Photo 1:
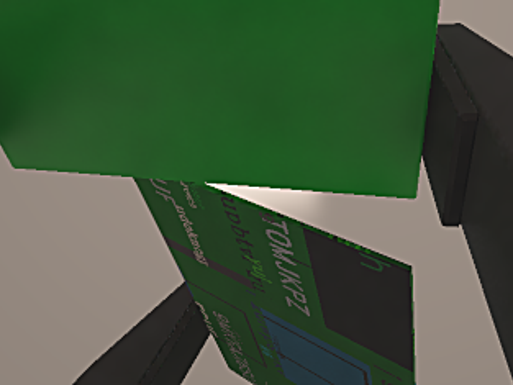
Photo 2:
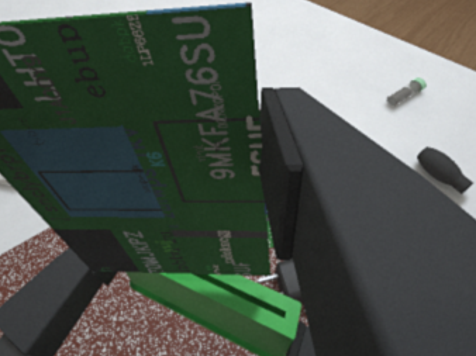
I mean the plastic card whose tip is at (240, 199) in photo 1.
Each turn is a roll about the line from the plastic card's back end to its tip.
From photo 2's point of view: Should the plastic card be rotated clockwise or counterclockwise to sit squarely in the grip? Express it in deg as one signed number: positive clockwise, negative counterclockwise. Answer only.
-5
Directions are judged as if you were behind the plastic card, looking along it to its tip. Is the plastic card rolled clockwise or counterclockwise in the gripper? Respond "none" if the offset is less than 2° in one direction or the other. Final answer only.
clockwise
